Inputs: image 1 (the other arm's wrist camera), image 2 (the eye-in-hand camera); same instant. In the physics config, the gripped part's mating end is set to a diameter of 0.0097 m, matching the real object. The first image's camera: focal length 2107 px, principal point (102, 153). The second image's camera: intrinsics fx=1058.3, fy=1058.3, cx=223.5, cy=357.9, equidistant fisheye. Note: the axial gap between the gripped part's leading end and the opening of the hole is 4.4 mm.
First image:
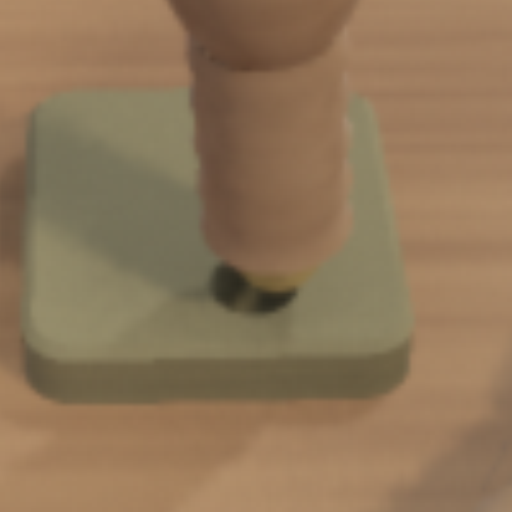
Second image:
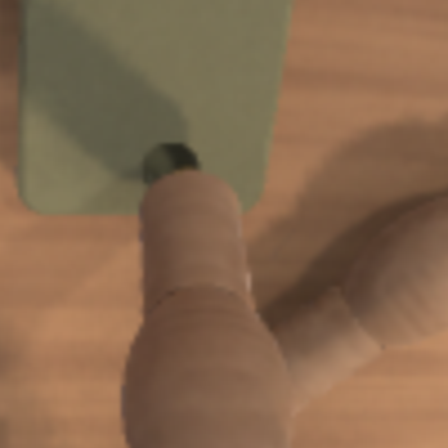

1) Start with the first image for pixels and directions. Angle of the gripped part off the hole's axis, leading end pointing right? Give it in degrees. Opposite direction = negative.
4

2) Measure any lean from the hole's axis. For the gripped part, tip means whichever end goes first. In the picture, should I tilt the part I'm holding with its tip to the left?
Yes

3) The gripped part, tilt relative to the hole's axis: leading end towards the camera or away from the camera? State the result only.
away

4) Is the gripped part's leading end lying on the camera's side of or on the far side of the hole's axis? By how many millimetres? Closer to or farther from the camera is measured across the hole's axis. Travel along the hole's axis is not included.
camera's side, 1.2 mm

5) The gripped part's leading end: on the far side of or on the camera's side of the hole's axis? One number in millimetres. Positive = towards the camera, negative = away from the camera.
1.2
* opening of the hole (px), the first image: (253, 284)
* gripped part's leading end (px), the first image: (278, 263)
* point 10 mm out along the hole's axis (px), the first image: (255, 216)
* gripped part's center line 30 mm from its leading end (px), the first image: (268, 56)
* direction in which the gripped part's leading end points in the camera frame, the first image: [0.09, 0.73, 0.67]
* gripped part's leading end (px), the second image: (187, 188)
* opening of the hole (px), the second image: (169, 168)
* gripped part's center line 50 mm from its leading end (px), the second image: (207, 403)
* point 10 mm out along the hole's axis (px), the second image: (176, 198)
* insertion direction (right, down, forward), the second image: [-0.16, -0.64, 0.75]
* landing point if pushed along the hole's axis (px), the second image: (183, 175)
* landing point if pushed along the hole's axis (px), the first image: (276, 292)

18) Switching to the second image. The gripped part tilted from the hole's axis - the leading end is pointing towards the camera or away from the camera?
towards

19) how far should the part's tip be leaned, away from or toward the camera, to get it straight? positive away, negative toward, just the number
+3°
